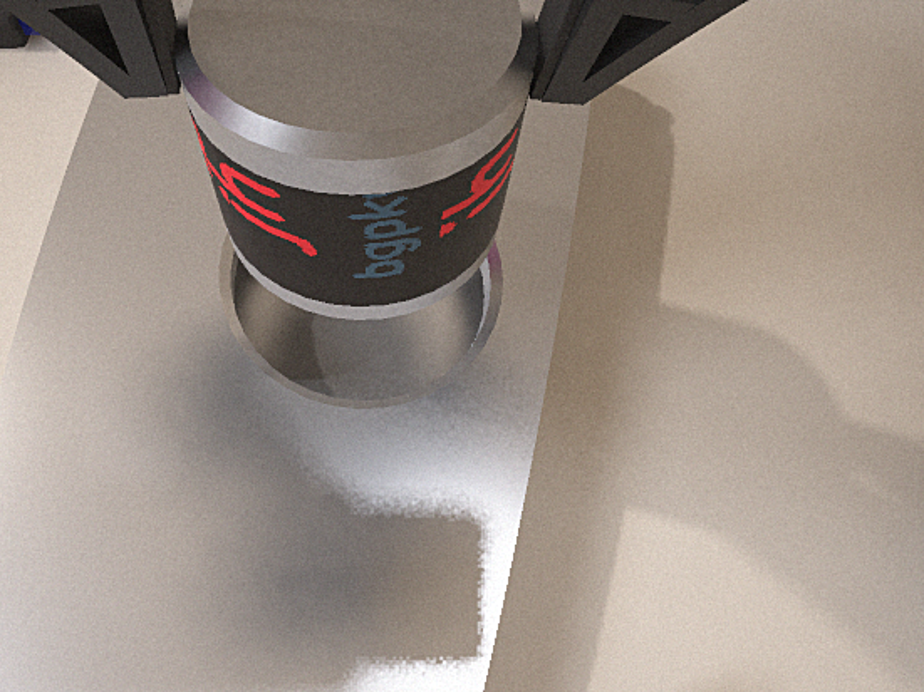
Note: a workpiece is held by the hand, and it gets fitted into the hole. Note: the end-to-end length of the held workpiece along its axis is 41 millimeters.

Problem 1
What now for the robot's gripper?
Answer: Swing the workpiece's top 4.5 deg right and 6.7 deg closer to the camera, pivoting on its lower end. Then guide it straight in.
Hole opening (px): [361, 271]
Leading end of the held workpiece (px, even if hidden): [362, 206]
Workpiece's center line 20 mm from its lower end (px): [359, 123]
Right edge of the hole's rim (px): [491, 289]
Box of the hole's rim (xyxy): [230, 158, 492, 397]
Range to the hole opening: 15.2 cm
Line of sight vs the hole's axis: 21.6 deg
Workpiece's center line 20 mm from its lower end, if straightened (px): [370, 139]
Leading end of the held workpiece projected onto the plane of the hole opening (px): [356, 262]
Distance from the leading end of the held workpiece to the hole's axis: 1.9 mm
